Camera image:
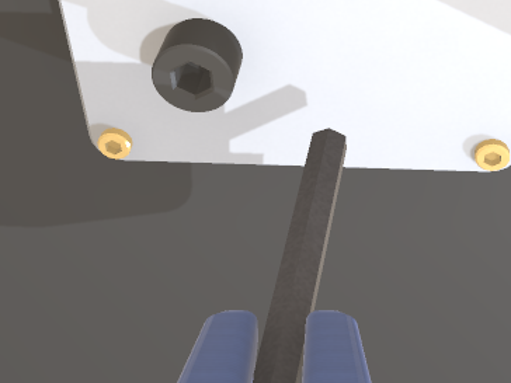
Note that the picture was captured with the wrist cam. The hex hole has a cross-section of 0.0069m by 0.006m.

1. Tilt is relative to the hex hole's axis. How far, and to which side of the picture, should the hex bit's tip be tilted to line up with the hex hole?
2.2° to the left

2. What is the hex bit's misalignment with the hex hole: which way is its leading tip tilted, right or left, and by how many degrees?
Right, 2.2 degrees

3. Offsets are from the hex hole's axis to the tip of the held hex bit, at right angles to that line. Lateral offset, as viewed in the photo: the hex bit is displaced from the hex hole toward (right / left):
Right

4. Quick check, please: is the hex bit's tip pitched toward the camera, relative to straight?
Yes

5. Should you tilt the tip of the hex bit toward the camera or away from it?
away

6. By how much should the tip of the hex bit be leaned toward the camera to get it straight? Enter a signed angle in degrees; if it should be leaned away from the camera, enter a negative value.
-9.7°
